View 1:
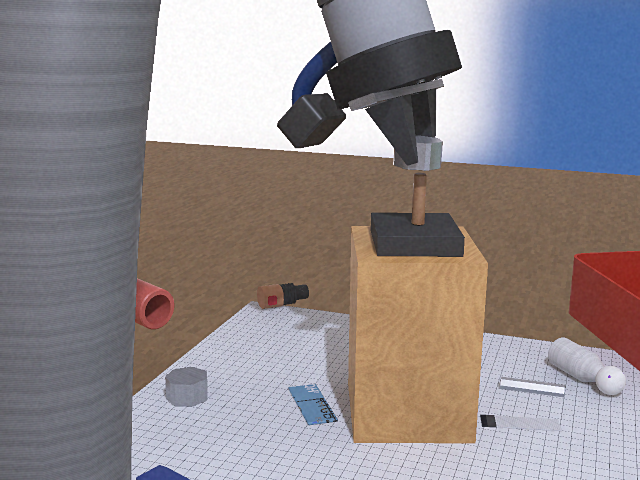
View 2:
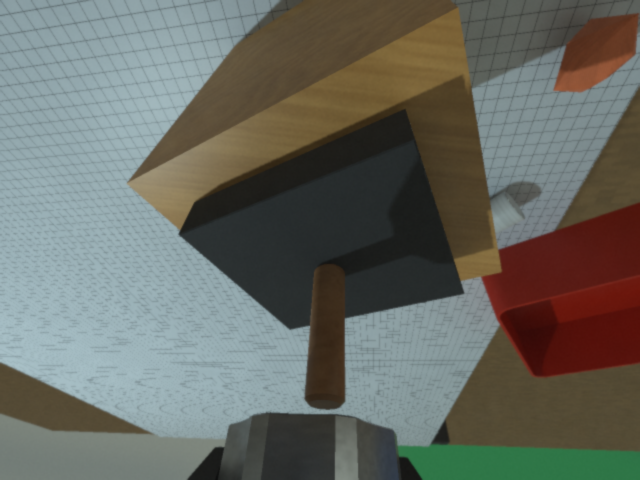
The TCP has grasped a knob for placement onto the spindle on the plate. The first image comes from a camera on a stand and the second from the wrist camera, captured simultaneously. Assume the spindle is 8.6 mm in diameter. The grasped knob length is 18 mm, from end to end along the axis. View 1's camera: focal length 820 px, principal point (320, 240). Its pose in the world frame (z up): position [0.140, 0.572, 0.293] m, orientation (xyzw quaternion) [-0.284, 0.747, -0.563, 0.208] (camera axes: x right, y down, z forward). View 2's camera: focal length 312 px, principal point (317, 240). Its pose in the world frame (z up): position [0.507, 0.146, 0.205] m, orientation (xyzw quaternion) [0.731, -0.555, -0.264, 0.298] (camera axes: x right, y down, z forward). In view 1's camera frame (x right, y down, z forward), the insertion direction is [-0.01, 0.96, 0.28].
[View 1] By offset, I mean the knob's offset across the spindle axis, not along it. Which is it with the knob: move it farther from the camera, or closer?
Move it farther from the camera, 1.4 mm.
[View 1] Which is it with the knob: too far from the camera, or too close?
Too close to the camera, 1.4 mm.
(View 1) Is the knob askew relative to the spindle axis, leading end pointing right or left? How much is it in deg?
2° left
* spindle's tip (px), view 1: (420, 173)
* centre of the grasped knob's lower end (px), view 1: (416, 166)
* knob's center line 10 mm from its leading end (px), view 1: (418, 150)
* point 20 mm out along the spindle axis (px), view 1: (421, 143)
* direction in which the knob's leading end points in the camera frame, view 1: [-0.04, 0.96, 0.28]
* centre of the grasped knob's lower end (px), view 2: (312, 432)
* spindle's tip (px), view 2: (324, 404)
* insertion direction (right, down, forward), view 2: [0.06, -0.73, 0.68]
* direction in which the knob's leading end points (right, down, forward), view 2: [0.04, -0.75, 0.66]
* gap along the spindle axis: 5.3 mm
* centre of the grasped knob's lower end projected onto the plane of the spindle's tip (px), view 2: (314, 401)
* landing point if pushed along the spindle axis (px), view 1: (416, 174)
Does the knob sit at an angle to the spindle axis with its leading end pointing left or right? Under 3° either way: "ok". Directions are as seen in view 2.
ok
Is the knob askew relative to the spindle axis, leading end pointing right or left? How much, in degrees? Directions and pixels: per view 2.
1° left
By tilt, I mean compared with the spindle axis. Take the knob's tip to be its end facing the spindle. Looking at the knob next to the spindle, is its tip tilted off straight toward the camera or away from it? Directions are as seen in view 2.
Its tip is tilted off toward the camera.
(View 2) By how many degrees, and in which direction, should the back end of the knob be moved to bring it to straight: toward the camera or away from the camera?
2°, toward the camera
